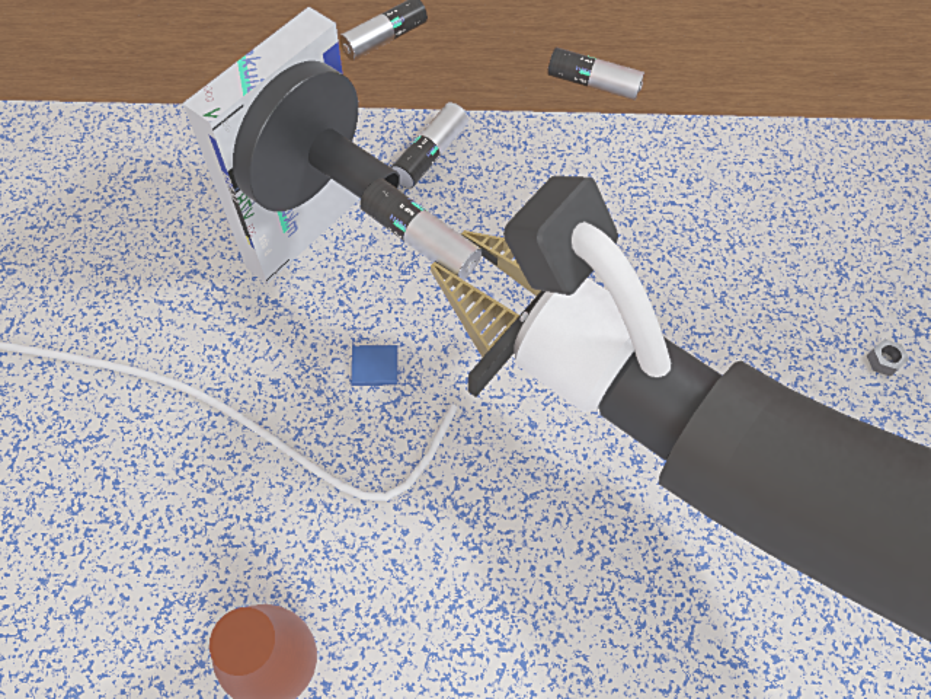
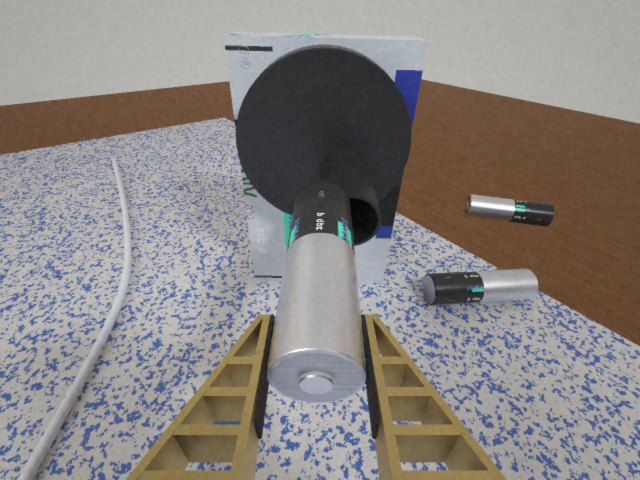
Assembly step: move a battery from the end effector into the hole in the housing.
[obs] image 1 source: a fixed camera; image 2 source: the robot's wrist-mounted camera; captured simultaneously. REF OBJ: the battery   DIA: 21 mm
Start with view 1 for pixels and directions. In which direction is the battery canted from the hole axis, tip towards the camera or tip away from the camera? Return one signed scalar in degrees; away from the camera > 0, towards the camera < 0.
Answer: 0

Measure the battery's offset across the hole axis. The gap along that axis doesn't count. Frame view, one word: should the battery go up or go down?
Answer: up

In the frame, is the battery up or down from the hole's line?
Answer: It's down from the line in the frame.

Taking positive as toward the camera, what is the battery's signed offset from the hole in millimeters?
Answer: +12.4 mm

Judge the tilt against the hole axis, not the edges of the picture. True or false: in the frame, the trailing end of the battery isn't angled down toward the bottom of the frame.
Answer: False
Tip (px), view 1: x=372, y=194
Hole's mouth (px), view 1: x=386, y=190
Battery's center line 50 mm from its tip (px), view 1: x=441, y=244
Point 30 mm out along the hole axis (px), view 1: x=427, y=217
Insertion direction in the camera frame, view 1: [-0.78, -0.56, 0.26]
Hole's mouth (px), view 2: x=350, y=222
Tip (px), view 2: x=322, y=204
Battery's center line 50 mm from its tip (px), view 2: x=318, y=305
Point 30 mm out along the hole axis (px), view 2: x=357, y=273
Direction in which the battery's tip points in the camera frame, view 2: [0.02, -0.61, 0.80]
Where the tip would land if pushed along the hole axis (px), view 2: x=322, y=204
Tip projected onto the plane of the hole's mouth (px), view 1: x=371, y=194

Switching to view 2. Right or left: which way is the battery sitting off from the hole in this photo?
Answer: left
